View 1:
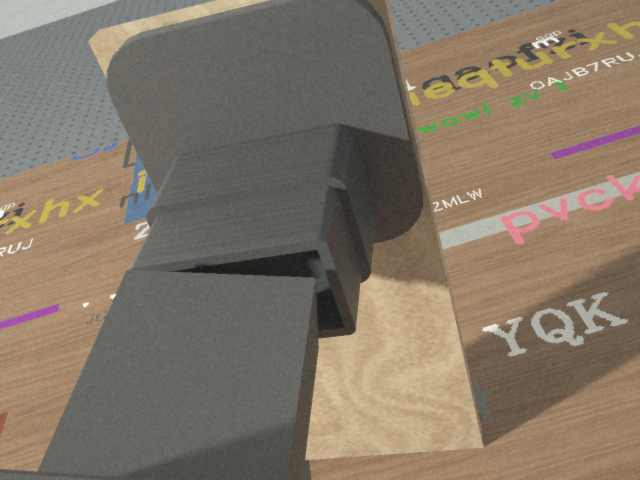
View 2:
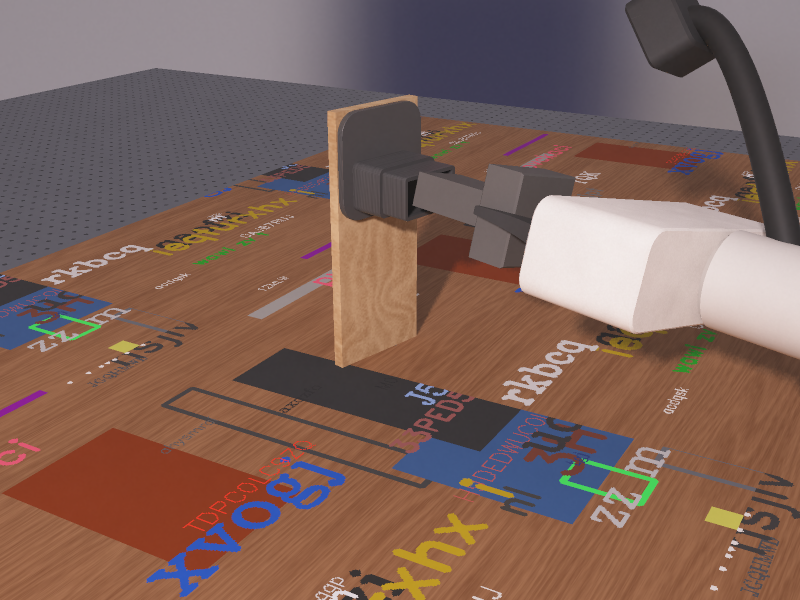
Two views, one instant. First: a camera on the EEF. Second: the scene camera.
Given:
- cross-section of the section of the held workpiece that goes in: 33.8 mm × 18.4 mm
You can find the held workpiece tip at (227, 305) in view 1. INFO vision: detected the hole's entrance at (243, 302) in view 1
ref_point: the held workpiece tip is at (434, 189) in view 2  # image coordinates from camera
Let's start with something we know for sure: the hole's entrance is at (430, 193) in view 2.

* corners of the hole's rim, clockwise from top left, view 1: (140, 275), (317, 249), (344, 327), (180, 347)
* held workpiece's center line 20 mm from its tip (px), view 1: (203, 393)
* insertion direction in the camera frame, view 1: [0.11, -0.62, 0.78]
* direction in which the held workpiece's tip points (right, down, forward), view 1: [0.09, -0.65, 0.76]
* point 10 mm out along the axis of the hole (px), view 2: (444, 196)
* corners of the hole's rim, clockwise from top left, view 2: (408, 181), (452, 169), (451, 203), (408, 217)
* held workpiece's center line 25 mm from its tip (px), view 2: (470, 200)
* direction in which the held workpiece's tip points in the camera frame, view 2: [-0.72, -0.30, 0.63]
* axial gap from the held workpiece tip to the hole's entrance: 4.3 mm
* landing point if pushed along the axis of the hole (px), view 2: (429, 187)
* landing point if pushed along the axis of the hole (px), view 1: (231, 290)
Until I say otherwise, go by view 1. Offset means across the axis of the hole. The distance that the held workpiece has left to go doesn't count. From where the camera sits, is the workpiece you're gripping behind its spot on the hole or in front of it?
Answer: In front
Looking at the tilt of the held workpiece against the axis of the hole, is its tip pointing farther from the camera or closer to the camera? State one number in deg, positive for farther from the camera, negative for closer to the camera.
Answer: -2
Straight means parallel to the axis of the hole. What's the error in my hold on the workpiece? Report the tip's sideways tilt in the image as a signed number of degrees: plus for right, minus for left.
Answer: -2°
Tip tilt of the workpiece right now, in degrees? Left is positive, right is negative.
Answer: +2°
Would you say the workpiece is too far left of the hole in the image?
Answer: Yes
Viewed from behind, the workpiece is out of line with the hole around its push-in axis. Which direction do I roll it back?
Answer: Counterclockwise
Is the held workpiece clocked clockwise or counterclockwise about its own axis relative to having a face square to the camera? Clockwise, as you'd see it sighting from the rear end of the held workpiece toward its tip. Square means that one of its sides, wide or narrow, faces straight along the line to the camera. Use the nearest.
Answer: counterclockwise
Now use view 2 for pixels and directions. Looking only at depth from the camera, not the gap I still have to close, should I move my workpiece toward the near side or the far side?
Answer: Toward the far side.
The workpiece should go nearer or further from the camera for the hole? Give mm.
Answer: Further, 2.3 mm.
